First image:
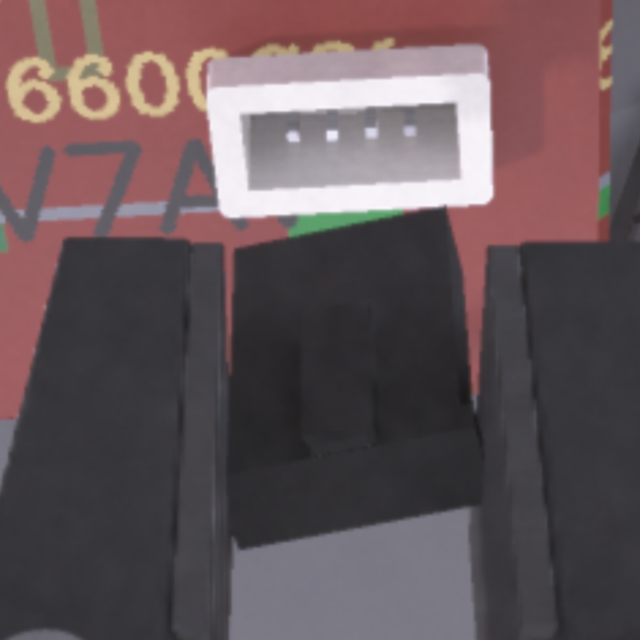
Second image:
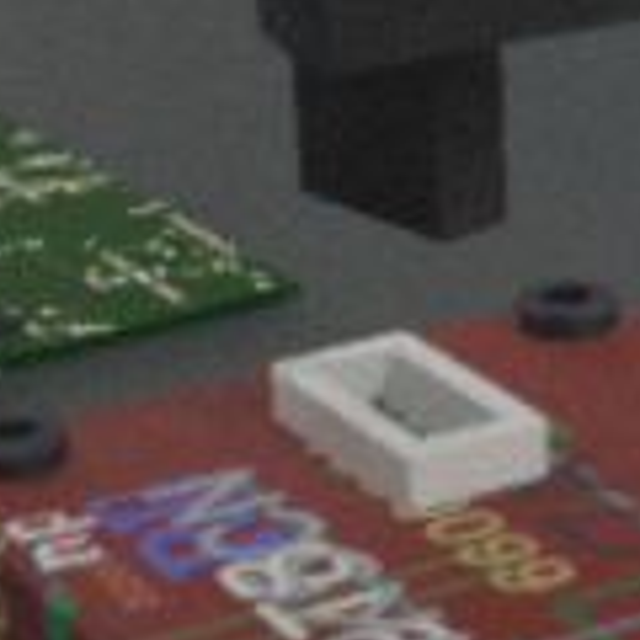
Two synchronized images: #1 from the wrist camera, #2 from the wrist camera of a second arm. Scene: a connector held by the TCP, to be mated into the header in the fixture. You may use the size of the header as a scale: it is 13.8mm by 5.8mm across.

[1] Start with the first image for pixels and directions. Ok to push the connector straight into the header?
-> Not yet. Turn the connector 10 deg clockwise, as seen from its tail end. Then push it straight in.
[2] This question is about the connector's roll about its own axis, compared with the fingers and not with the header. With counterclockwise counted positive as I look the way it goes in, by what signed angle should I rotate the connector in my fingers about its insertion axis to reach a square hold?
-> -14°
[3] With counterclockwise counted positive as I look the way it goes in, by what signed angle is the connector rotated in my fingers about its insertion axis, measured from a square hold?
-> 14°
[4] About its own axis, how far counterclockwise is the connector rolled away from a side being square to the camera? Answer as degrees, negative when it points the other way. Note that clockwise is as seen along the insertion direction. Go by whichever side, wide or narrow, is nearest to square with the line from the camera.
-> 13
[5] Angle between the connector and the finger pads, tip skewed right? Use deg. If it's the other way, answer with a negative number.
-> 0
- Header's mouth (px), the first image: (352, 147)
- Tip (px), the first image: (349, 257)
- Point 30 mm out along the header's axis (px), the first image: (359, 453)
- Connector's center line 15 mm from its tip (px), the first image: (352, 415)
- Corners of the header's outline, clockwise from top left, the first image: (239, 113), (459, 101), (461, 179), (248, 191)
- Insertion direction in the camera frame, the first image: [-0.04, -0.72, 0.70]
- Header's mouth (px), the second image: (405, 392)
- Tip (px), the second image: (402, 209)
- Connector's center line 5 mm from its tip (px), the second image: (398, 126)
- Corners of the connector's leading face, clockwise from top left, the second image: (300, 194), (365, 175), (507, 224), (440, 246)
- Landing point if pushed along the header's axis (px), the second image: (410, 393)
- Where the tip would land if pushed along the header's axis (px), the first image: (346, 149)
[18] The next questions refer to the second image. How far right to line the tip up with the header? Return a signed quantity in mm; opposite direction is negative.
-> -0.3
